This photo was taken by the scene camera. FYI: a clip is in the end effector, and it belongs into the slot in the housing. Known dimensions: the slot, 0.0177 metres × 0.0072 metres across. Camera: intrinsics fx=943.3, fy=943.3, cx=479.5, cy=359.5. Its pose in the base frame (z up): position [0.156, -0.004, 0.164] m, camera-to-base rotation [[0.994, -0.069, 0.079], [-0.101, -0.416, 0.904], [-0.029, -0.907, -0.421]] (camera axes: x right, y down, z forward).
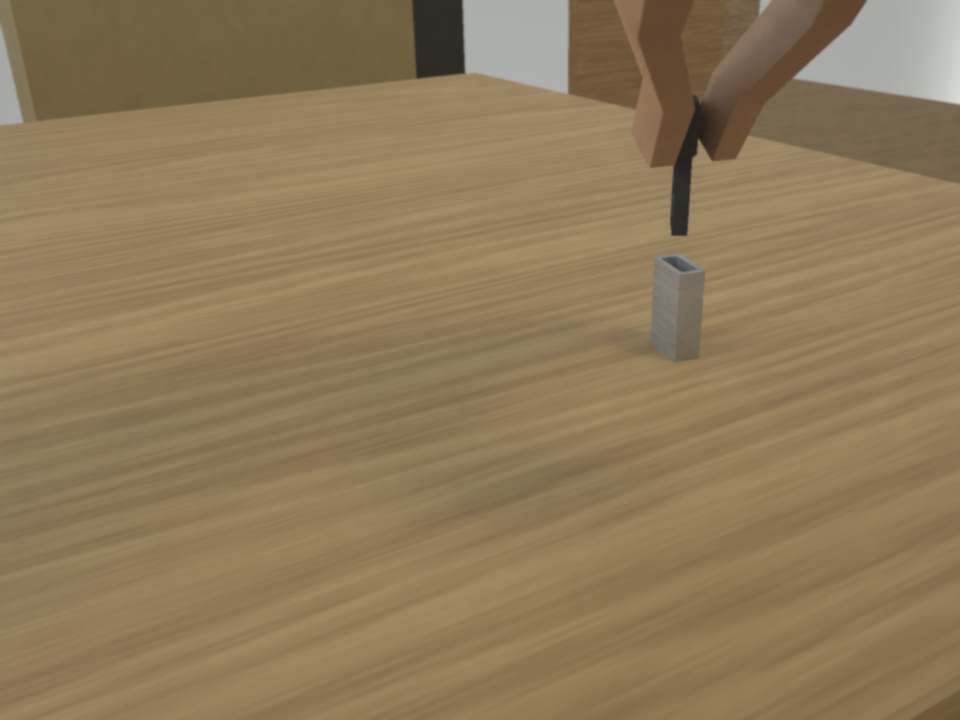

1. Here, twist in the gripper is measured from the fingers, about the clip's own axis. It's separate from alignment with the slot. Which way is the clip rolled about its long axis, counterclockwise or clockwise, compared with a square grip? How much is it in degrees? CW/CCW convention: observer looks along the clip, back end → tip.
clockwise, 25°
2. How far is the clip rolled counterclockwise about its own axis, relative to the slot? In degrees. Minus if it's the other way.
-25
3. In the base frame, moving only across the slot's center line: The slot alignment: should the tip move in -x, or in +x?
+x
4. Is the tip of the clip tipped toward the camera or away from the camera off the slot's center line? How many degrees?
0°
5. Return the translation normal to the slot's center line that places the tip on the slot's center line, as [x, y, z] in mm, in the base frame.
[1.9, 2.3, 0.0]
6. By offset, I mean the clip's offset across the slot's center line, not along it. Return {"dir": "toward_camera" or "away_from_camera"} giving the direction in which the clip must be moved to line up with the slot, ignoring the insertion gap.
{"dir": "away_from_camera"}
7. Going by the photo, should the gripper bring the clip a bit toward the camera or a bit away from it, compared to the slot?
A bit away from the camera, 2.8 mm.
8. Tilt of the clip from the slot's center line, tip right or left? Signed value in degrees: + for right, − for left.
0
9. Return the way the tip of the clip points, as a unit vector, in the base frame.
[0.00, 0.00, -1.00]
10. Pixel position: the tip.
(678, 229)
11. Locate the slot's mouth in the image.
(679, 263)
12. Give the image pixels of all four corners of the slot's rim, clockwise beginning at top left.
(660, 258), (677, 255), (699, 269), (681, 272)
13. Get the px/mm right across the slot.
2.7
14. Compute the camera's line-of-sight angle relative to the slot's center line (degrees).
71°
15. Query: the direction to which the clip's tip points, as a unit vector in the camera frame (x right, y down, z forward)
[0.03, 0.91, 0.42]
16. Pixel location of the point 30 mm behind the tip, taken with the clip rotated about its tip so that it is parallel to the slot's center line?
(683, 149)
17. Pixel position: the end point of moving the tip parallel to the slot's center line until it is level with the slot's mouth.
(676, 266)
